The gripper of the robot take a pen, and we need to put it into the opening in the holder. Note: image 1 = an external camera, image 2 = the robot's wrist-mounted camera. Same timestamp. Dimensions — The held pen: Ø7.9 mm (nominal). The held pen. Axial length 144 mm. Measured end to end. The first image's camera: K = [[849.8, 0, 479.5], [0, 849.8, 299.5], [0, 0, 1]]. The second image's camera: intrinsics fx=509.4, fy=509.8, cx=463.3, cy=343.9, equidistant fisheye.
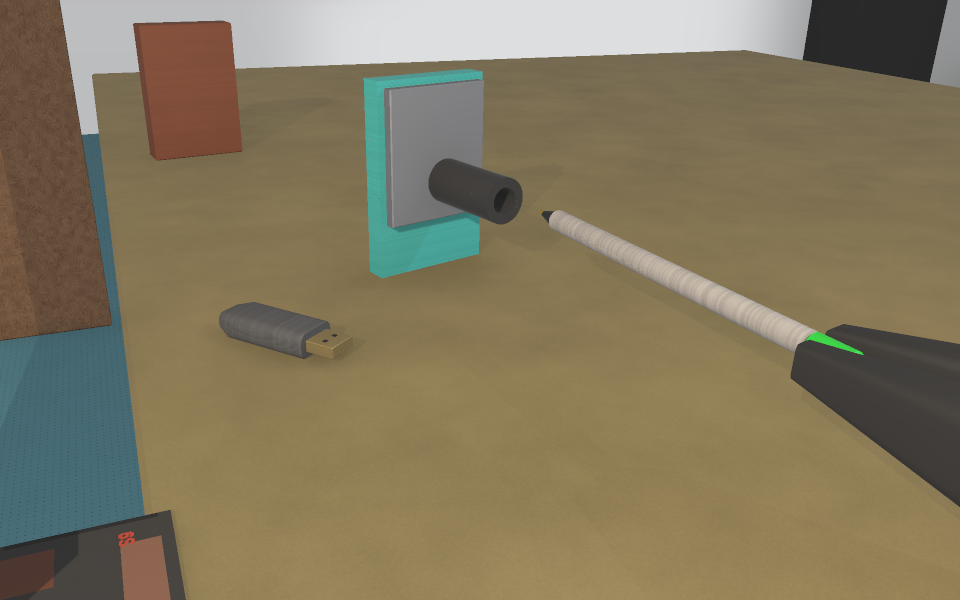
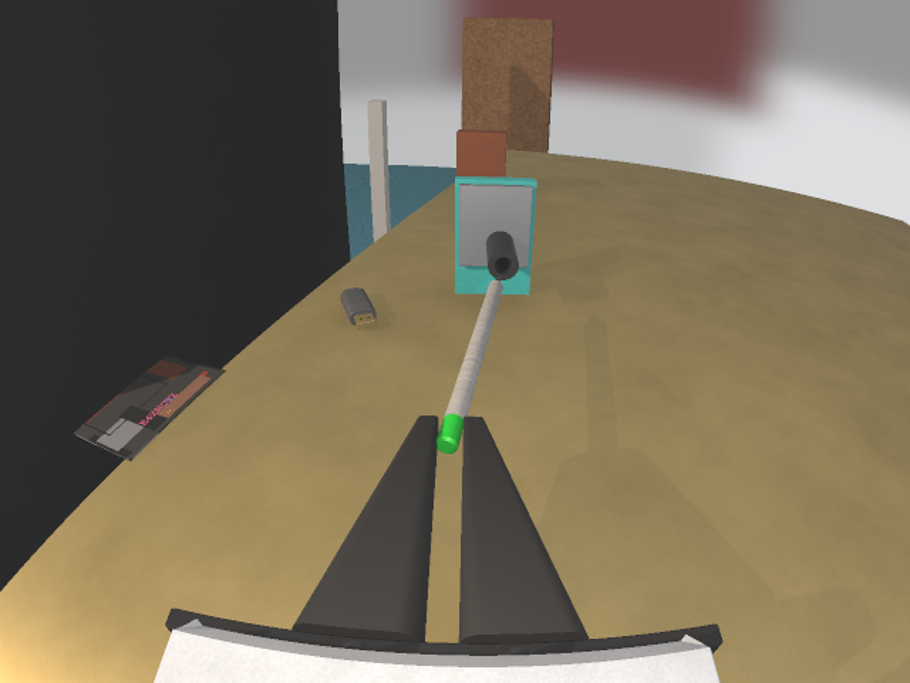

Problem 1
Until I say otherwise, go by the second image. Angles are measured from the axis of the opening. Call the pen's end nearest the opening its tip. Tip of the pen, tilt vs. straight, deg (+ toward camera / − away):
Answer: -2°
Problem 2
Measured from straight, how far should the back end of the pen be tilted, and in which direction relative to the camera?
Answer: 2°, away from the camera
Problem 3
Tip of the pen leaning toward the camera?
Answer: No
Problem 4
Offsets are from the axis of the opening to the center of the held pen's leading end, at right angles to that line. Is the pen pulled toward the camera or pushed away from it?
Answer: pulled
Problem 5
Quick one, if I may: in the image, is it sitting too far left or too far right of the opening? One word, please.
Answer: left
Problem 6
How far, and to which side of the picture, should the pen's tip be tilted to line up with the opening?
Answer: 10° to the left
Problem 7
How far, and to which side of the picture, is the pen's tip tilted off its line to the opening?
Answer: 10° to the right
